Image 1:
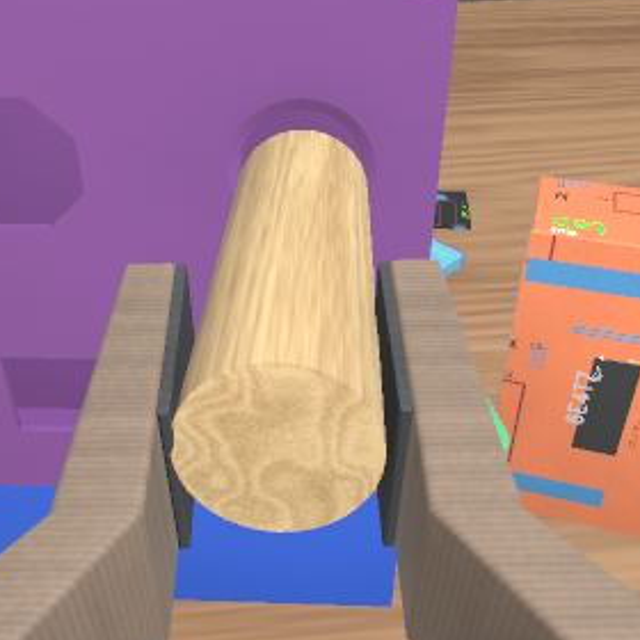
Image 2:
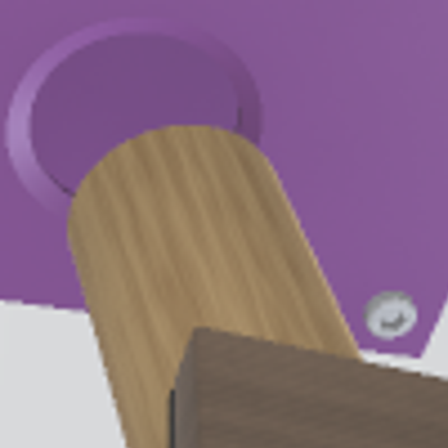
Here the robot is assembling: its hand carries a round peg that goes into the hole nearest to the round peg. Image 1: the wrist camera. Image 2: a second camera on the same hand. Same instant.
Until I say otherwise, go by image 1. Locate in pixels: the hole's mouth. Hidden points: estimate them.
(300, 168)
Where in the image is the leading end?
(302, 192)
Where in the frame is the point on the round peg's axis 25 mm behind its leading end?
(294, 278)
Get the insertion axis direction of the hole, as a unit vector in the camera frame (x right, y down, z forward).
[0.05, -0.58, 0.81]
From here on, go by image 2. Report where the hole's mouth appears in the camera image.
(135, 129)
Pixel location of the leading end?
(175, 216)
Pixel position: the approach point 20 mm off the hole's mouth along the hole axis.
(161, 271)
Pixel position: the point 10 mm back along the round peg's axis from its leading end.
(203, 292)
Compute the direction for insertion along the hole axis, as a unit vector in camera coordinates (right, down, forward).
[-0.12, -0.57, 0.82]
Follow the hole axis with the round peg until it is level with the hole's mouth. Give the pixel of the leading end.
(159, 139)
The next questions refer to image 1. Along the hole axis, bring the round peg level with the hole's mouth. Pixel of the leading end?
(304, 155)
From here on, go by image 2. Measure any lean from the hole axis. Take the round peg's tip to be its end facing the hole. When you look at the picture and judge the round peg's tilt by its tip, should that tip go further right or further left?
The tip should go further right.
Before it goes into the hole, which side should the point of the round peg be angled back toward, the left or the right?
It should be angled back toward the right.
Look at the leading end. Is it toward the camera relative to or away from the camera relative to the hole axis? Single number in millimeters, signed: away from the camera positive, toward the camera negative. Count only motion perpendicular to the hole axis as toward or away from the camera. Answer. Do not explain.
1.4
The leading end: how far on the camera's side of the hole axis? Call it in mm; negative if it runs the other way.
-1.4
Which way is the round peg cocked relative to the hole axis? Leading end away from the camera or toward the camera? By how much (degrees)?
toward, 1°
